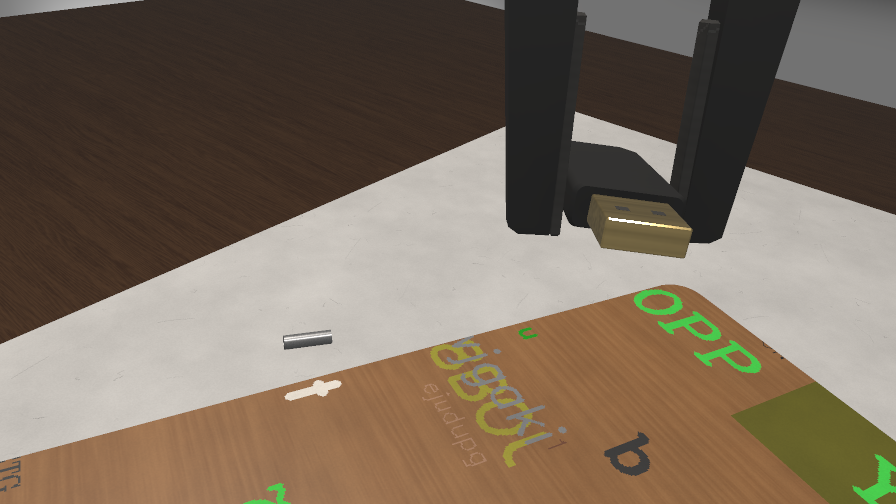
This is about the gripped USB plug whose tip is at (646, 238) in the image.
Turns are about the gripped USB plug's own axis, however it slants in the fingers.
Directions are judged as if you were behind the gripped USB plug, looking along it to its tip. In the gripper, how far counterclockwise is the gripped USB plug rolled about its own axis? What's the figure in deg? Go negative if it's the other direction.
4

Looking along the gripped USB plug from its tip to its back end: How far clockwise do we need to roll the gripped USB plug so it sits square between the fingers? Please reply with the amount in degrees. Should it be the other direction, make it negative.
-4

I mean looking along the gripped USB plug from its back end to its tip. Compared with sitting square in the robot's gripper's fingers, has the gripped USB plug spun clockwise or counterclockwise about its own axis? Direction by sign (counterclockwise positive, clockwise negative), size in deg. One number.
4
